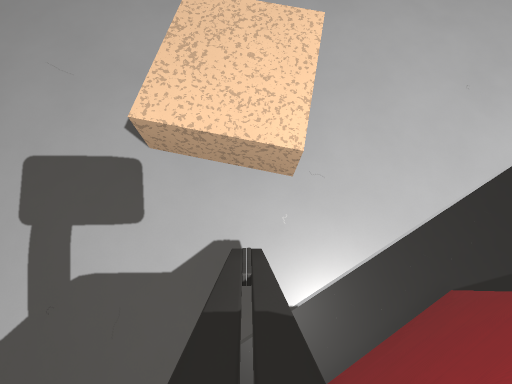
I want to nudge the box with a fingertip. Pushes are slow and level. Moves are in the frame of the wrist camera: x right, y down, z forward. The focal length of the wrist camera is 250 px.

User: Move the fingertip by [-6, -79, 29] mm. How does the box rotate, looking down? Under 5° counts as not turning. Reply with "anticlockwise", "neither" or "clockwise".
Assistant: neither

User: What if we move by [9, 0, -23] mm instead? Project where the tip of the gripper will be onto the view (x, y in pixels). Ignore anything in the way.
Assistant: [266, 265]
